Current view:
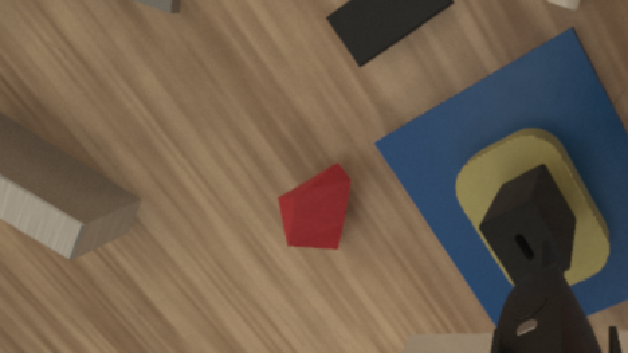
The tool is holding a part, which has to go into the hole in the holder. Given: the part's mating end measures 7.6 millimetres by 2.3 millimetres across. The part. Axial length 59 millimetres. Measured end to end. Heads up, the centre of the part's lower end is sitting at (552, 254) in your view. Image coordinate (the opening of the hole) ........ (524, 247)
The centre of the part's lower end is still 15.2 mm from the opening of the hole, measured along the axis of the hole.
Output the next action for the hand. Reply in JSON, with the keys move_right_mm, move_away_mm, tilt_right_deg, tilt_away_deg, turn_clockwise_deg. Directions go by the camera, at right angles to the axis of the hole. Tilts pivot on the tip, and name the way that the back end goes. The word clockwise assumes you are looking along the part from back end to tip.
{"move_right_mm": -6.7, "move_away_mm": 7.7, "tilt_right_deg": -5, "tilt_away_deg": 3, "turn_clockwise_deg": -2}
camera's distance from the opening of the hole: 13.5 cm
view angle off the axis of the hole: 26.9°
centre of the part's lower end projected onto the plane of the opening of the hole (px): (558, 226)
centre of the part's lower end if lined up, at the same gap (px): (515, 276)
